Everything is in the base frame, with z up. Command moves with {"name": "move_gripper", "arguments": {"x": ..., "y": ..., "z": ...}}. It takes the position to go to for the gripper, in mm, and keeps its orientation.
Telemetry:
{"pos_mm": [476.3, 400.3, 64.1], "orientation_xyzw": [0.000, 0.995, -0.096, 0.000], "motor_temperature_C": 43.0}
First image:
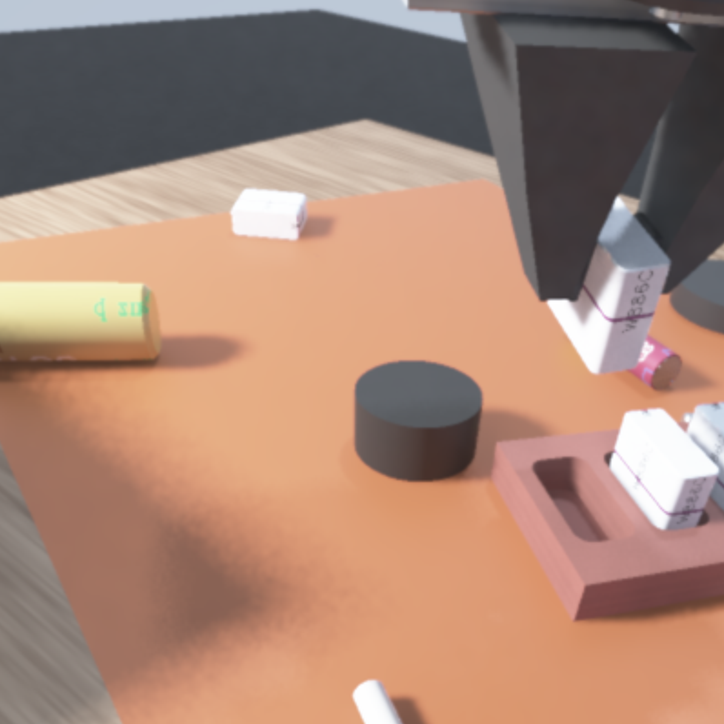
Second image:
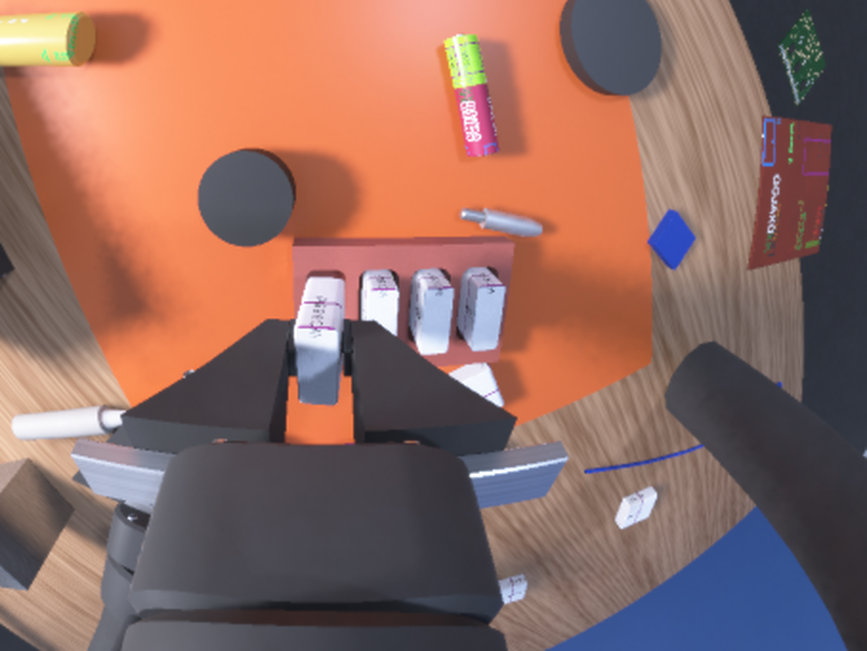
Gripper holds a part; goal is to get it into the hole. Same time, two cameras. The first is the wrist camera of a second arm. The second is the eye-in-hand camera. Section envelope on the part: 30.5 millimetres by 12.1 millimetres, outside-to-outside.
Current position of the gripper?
[476.3, 400.3, 64.1]

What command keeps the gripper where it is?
{"name": "move_gripper", "arguments": {"x": 476.3, "y": 400.3, "z": 64.1}}

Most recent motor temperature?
43.0 C
